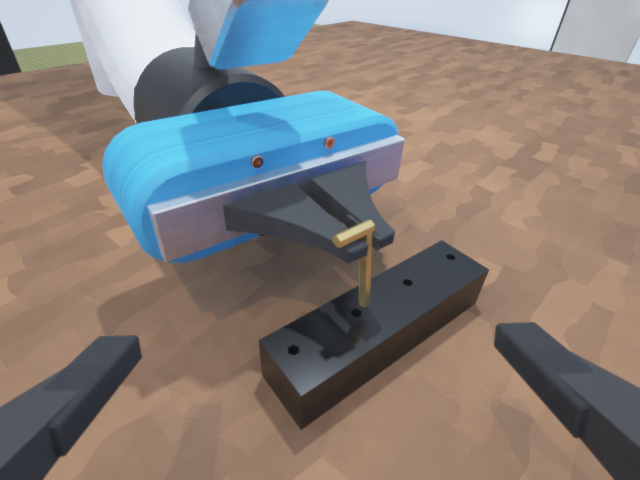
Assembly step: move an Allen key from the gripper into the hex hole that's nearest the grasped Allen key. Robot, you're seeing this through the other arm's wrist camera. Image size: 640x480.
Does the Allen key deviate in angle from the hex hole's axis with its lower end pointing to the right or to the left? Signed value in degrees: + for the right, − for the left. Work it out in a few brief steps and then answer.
Lower end at (364, 303)
30 mm back along its center line: (365, 241)
If it were straight, that would be at (373, 243)
The difference has a component of 8.2 px to the left
At about 2.91 px/mm, that's 8.2 / 2.91 = 2.8 mm
Its back end leans asin(2.8 / 30) = 5° that way, so its lower end points to the right
=> 5
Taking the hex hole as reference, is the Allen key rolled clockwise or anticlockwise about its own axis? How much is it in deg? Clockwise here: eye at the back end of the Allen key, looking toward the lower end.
Unclear from this view: probably between 18° clockwise and 10° anticlockwise. A closer look or another angle would help.
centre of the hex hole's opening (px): (356, 312)
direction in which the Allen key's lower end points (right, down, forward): [0.05, 0.81, 0.58]
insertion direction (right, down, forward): [-0.03, 0.79, 0.61]
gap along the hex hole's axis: 5.7 mm
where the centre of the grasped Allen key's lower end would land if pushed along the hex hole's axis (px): (362, 313)
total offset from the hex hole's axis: 2.5 mm
